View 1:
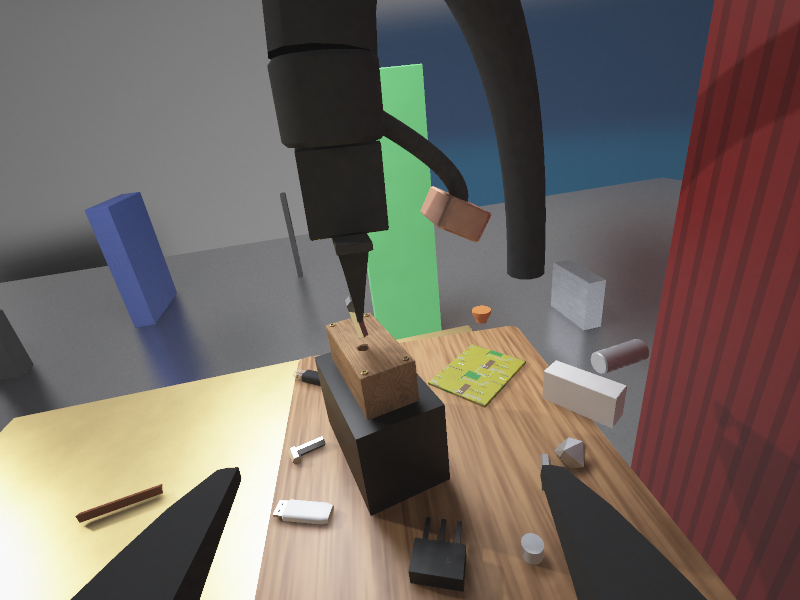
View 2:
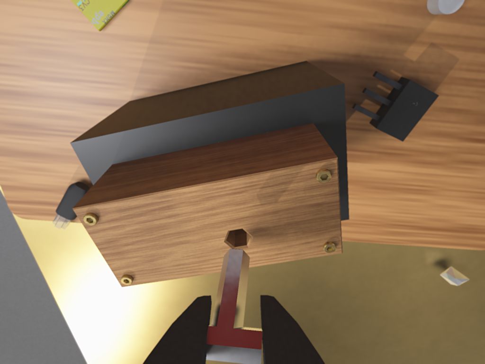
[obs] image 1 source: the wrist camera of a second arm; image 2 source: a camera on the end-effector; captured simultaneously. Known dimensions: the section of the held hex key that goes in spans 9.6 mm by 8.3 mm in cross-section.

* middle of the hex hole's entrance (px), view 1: (363, 347)

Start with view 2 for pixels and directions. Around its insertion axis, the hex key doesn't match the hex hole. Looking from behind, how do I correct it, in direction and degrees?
Counter-clockwise by 11.3°
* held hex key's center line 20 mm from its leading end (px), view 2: (229, 307)
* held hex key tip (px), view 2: (237, 255)

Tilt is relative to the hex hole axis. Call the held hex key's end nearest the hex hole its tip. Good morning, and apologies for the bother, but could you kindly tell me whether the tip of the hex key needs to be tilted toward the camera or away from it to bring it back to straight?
Away
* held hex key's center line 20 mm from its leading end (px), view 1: (355, 314)

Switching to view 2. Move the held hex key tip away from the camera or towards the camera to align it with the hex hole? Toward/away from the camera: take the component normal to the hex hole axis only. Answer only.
away

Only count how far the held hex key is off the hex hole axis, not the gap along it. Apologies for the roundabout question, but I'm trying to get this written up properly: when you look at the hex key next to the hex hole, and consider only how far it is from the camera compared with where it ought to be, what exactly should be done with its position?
Move it farther from the camera
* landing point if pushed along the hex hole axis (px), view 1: (365, 346)
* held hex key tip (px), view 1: (363, 335)
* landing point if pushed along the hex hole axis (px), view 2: (237, 236)
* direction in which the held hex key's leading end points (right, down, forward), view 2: [0.10, -0.63, 0.77]
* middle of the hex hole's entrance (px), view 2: (238, 239)
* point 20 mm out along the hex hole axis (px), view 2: (237, 278)

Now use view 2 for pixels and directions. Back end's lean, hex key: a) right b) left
b
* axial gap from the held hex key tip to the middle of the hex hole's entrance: 10.6 mm
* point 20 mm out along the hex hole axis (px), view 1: (359, 326)

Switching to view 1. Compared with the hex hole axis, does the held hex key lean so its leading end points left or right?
right
